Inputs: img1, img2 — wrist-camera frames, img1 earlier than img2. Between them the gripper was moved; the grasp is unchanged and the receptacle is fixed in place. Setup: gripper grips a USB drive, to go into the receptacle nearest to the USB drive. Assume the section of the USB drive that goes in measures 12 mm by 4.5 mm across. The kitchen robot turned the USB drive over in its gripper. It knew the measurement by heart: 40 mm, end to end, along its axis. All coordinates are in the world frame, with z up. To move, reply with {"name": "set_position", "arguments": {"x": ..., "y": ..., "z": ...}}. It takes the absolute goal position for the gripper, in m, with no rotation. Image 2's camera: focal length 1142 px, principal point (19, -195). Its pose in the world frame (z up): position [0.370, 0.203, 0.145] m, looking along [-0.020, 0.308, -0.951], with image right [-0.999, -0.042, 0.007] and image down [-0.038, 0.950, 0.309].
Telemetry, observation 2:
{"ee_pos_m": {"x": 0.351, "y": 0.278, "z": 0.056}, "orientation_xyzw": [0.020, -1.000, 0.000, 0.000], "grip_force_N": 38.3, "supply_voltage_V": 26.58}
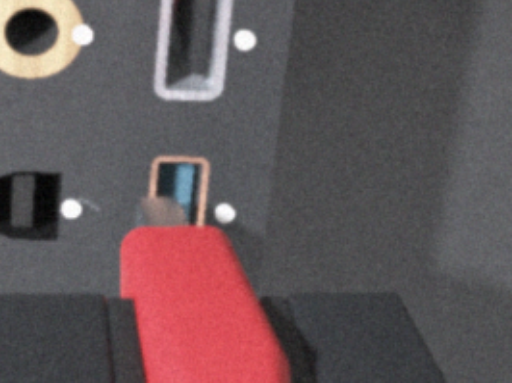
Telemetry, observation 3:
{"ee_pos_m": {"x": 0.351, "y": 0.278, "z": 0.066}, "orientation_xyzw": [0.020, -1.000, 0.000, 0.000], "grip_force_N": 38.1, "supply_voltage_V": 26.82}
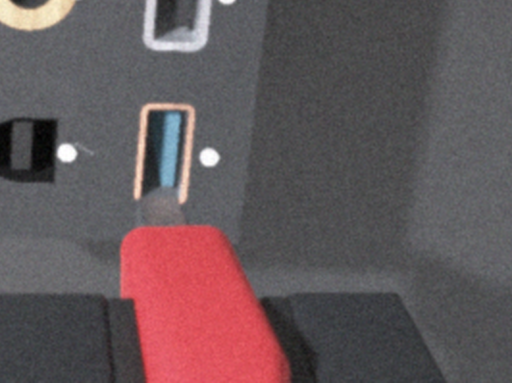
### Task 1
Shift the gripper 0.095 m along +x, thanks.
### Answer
{"name": "set_position", "arguments": {"x": 0.446, "y": 0.278, "z": 0.066}}
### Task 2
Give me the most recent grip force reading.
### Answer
38.1 N
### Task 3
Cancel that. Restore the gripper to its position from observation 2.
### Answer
{"name": "set_position", "arguments": {"x": 0.351, "y": 0.278, "z": 0.056}}
